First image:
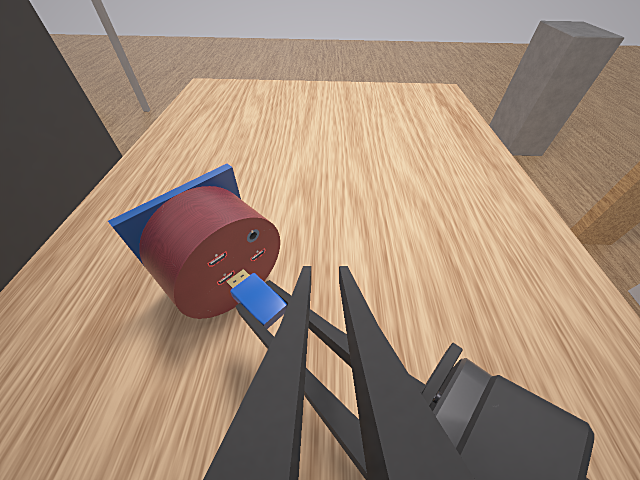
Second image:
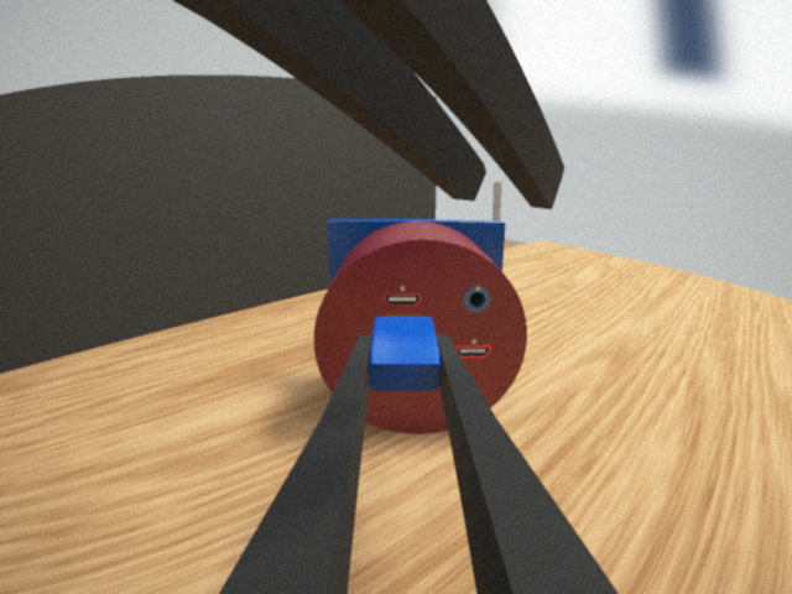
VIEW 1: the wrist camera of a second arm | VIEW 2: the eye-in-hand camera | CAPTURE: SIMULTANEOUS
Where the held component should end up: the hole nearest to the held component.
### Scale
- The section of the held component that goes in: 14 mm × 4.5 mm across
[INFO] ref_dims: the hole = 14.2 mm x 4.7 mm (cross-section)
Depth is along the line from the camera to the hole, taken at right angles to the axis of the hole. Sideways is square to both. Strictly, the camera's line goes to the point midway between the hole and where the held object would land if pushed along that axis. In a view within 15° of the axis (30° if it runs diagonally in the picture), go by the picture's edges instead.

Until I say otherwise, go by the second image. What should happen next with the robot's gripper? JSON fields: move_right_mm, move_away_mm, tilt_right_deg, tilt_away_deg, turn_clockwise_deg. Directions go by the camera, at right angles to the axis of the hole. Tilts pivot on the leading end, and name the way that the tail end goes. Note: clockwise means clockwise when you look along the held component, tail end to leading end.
{"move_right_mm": 0.1, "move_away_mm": -0.1, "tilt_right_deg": 0, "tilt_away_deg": 0, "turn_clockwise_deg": 0}
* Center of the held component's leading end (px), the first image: (235, 276)
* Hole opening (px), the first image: (218, 259)
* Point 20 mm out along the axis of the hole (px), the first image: (234, 275)
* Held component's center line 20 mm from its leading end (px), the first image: (253, 294)
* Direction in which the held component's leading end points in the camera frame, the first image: [-0.73, -0.52, 0.45]
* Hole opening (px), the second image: (402, 299)
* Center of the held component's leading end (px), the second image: (403, 318)
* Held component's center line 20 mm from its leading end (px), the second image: (403, 341)
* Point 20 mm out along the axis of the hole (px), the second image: (403, 317)
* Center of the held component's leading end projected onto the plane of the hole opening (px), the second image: (402, 299)
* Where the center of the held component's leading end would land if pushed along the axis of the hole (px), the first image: (217, 259)
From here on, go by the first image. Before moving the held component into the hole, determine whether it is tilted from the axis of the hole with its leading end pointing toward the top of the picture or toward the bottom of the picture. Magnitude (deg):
0 degrees
